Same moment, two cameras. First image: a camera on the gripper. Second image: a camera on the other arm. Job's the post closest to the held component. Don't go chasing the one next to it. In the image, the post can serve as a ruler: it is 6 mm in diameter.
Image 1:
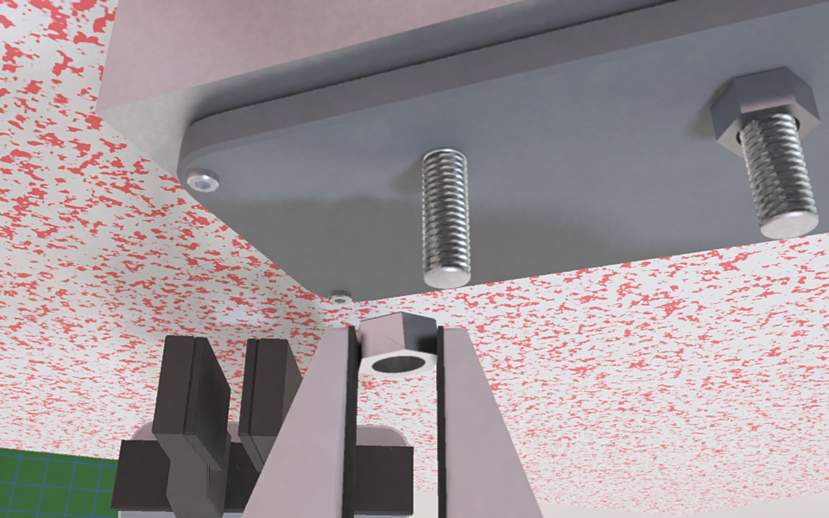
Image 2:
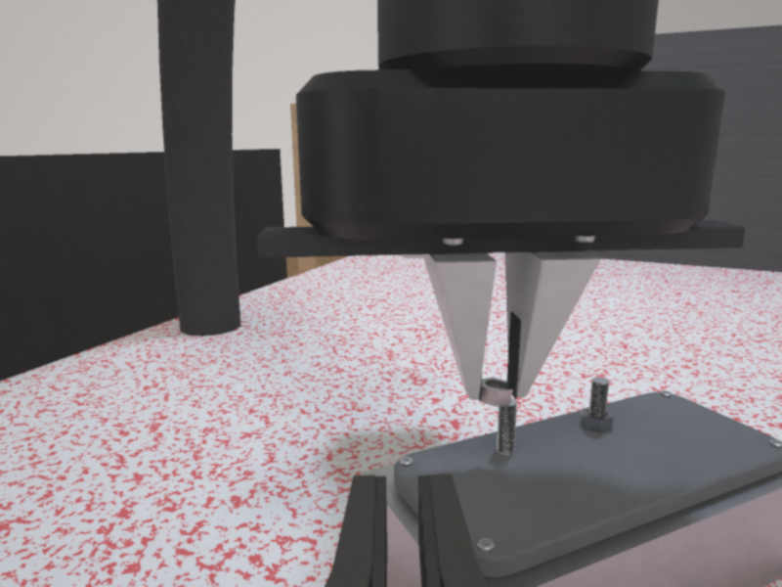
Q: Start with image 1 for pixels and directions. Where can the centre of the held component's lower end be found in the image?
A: (395, 326)

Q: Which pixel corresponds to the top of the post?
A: (446, 279)

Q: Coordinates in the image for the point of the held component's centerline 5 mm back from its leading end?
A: (398, 363)

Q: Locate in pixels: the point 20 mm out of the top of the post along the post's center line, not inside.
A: (449, 442)

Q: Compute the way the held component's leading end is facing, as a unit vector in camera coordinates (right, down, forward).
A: [-0.09, -0.90, 0.43]

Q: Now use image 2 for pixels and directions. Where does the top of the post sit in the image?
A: (508, 401)

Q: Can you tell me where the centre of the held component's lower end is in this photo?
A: (493, 399)

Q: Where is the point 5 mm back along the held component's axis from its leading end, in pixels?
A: (495, 384)

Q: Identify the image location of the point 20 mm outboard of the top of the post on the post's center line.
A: (511, 341)

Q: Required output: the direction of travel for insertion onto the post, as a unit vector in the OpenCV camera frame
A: [0.00, 0.96, 0.28]

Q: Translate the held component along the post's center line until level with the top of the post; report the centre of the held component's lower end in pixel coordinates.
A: (493, 410)

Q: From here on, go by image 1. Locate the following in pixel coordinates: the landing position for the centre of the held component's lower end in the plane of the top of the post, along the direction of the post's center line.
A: (395, 299)

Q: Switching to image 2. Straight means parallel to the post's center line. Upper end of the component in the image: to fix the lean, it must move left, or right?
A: left

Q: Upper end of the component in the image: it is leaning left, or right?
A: right

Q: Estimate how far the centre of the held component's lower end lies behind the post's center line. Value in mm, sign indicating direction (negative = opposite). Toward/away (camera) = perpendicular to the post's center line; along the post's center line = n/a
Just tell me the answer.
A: -7.7

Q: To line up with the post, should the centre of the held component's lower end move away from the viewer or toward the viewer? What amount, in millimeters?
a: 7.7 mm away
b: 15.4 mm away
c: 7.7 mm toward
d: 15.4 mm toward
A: a
